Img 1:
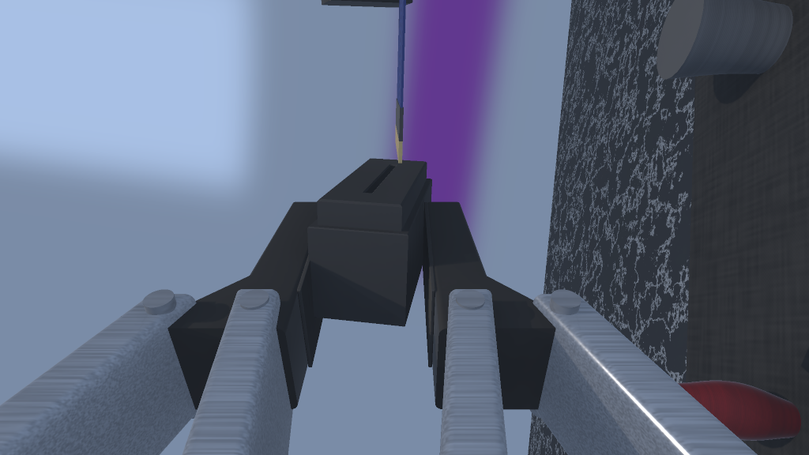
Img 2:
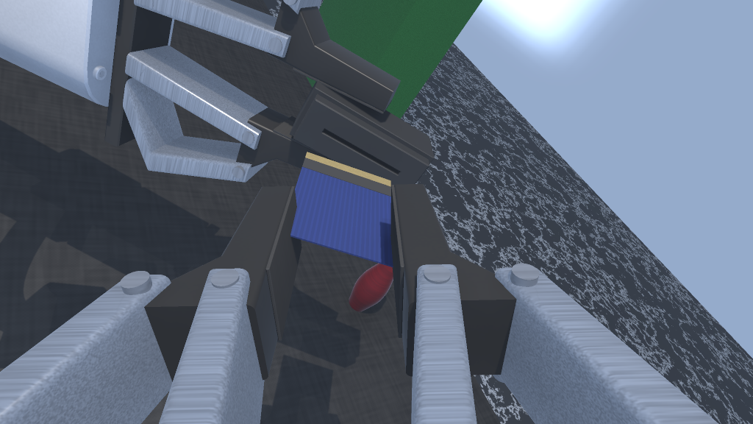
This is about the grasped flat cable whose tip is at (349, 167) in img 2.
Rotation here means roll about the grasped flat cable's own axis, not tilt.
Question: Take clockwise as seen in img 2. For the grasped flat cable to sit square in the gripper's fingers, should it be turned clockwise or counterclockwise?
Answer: Counterclockwise
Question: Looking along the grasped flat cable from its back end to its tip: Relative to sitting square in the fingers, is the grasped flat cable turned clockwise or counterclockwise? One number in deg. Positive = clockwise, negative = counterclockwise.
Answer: 21
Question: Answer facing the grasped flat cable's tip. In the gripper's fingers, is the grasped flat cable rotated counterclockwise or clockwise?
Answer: Counterclockwise
